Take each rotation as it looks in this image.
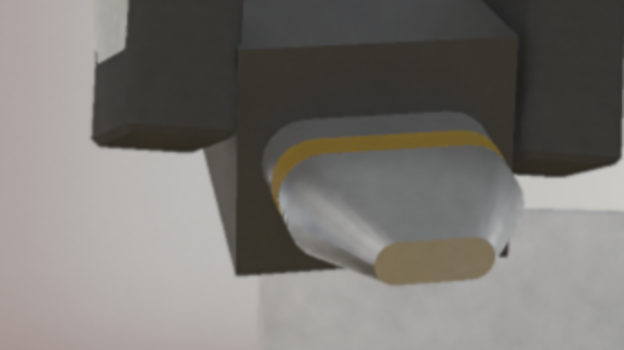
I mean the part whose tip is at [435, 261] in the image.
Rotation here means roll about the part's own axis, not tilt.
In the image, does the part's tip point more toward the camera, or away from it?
toward
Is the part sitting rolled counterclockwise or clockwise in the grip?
counterclockwise
